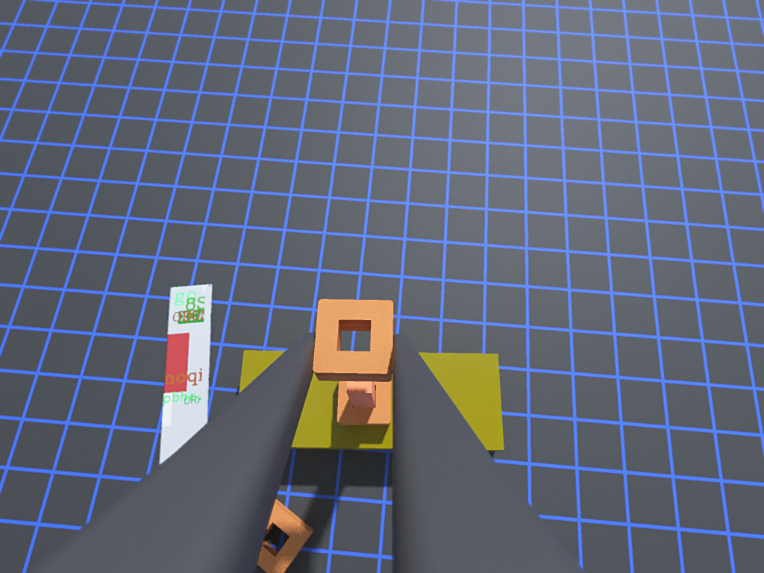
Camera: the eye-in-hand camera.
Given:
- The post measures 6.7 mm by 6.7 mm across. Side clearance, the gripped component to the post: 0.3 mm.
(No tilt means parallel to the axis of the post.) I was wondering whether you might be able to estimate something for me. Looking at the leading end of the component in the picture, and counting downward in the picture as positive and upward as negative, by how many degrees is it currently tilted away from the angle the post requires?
+5.0°
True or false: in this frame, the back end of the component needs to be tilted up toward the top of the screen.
False
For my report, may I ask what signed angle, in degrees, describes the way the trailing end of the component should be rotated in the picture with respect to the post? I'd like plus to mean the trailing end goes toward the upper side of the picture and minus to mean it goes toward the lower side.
-5.0°
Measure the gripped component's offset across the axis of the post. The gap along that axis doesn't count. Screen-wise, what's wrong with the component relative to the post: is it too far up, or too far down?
It's too far up on the screen.
